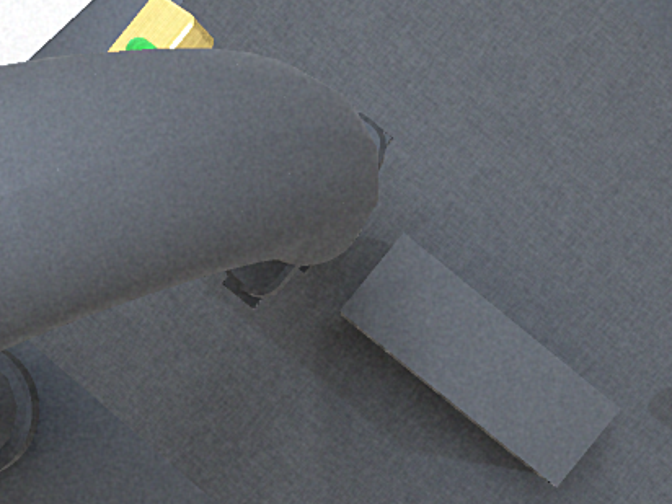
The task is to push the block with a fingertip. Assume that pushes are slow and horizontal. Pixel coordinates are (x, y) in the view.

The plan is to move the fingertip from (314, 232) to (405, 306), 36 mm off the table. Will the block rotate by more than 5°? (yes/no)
no
